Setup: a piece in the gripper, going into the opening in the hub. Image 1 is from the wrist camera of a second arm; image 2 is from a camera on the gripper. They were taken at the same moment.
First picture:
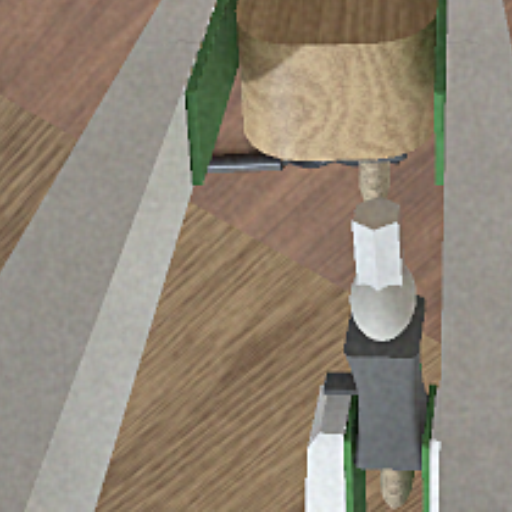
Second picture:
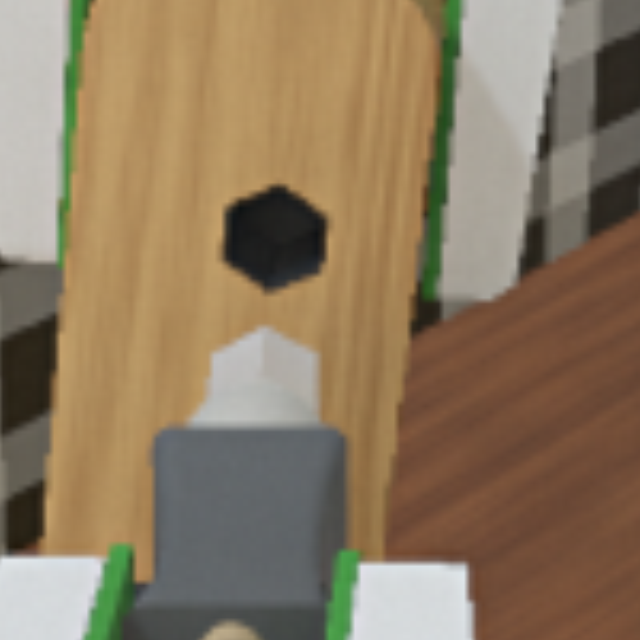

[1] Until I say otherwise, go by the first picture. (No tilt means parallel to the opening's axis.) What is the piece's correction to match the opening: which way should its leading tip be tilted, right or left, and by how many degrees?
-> Right, 2 degrees
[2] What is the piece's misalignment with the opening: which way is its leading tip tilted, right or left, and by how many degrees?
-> Left, 2 degrees
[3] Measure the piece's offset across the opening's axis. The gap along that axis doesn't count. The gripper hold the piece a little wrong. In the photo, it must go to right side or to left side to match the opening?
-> Left side
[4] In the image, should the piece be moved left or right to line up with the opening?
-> Left
